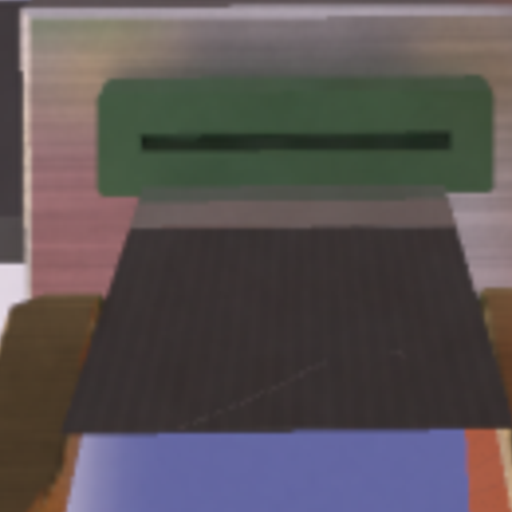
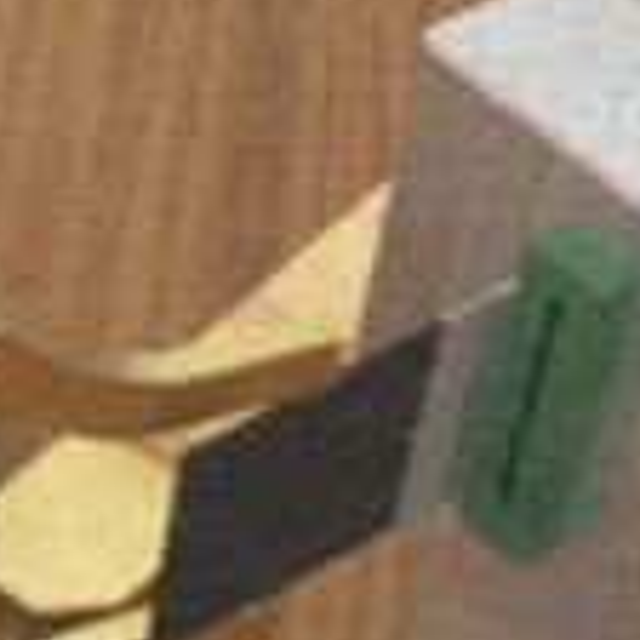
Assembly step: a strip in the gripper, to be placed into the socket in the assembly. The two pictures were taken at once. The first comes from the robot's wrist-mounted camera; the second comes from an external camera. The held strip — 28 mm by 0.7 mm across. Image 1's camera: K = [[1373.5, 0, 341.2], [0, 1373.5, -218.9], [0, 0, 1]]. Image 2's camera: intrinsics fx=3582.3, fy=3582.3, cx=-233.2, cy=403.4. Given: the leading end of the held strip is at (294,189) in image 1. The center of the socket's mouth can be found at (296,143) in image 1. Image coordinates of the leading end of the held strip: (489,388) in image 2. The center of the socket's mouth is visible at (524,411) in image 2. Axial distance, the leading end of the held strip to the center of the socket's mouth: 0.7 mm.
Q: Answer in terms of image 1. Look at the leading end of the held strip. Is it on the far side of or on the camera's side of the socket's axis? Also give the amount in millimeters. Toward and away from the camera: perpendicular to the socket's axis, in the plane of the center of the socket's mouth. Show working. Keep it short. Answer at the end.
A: Image 1: tip at (294,189), socket at (296,143)
Image 2: tip at (489,388), socket at (524,411)
Let g be the gap along the axis, d the offset away from image 1's camera, and s the offset to the right in image 1
s ≈ -0.1 mm
In image 1 it looks 4.1 mm out along the axis: 0.31 g + 0.95 d = 4.1
In image 2 it looks 1.8 mm out along the axis: 0.79 g + 0.32 d + 0.53 s = 1.8
Solving: g = 0.7 mm, d = 4.1 mm
Answer: far side, 4.1 mm
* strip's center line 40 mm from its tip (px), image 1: (289,408)
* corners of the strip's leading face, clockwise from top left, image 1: (148,186), (439,184), (438,191), (148,194)
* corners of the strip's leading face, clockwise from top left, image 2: (514,283), (519,287), (465,487), (461,483)
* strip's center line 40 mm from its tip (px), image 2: (181,550)
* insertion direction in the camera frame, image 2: [0.80, -0.38, 0.46]
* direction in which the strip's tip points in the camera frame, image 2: [0.80, -0.38, 0.46]
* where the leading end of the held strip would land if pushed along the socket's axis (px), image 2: (494,385)
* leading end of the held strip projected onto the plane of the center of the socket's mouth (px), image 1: (294,186)
